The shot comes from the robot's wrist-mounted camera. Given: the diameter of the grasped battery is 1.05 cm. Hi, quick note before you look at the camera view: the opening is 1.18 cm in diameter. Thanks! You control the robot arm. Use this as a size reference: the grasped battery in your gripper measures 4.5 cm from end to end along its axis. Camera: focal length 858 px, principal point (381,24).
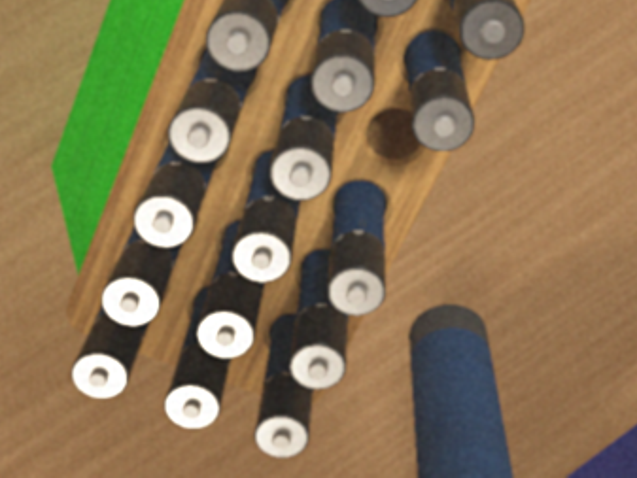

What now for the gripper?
Swing the grasped battery's tail end 3° to the near side, pivoting on its leading end. Move the grasped battery 6 mm left and 2 mm to the far side. Then slide it straight in.
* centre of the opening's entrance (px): (395,136)
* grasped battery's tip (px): (447,333)
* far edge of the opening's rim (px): (397,162)
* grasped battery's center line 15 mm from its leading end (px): (458,424)
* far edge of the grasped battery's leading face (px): (449,362)
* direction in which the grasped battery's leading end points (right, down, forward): [-0.02, -0.38, 0.93]
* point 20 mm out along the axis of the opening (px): (397,187)
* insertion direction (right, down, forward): [-0.01, -0.34, 0.94]
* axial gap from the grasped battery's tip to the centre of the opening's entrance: 62 mm
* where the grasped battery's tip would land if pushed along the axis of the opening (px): (423,125)
